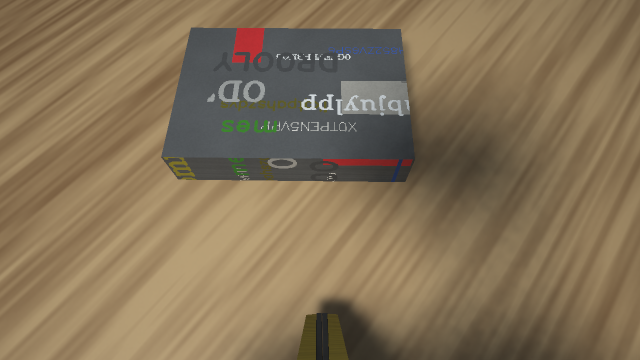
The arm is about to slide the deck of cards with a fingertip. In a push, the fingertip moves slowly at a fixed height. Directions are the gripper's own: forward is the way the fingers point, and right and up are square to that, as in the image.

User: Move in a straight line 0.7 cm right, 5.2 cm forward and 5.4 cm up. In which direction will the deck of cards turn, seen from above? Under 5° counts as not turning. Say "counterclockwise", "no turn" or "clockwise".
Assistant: counterclockwise

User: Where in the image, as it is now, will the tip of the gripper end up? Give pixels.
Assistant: (334, 133)

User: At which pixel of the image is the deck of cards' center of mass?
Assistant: (293, 101)
